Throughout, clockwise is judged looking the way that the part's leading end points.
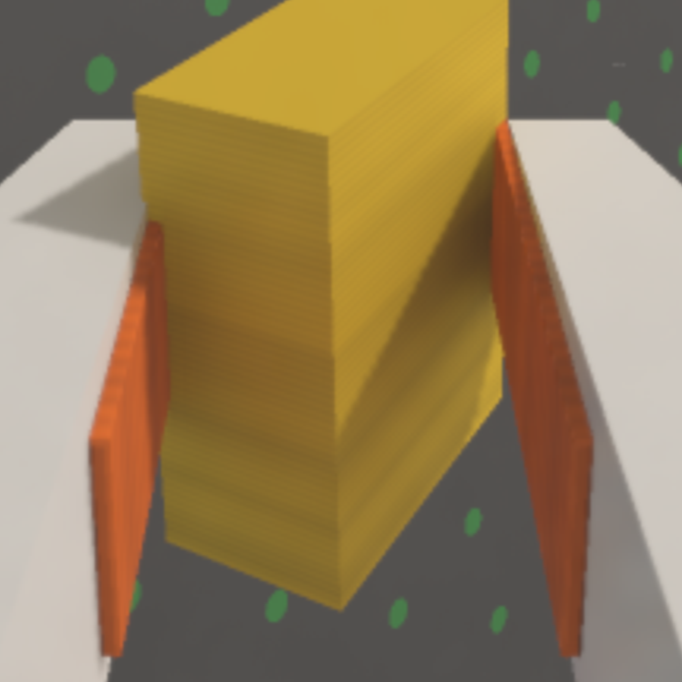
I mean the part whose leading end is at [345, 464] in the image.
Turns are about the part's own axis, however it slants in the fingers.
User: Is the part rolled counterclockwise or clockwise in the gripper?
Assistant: clockwise
